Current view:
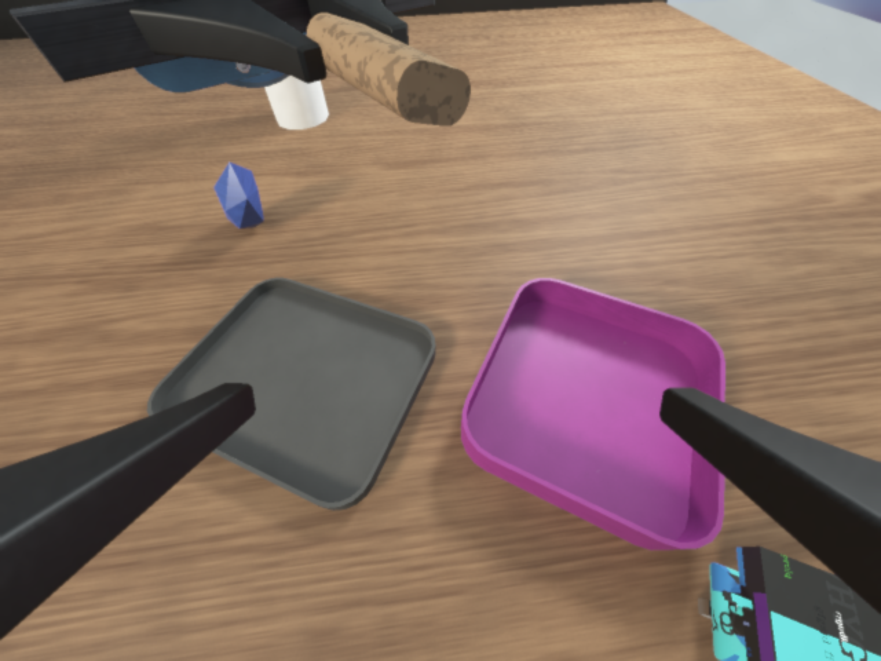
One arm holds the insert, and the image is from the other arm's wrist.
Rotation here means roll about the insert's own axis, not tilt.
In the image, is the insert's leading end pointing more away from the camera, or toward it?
toward
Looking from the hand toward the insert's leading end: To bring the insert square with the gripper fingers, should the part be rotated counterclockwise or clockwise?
clockwise
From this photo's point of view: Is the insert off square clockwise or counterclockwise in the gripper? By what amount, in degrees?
clockwise, 19°
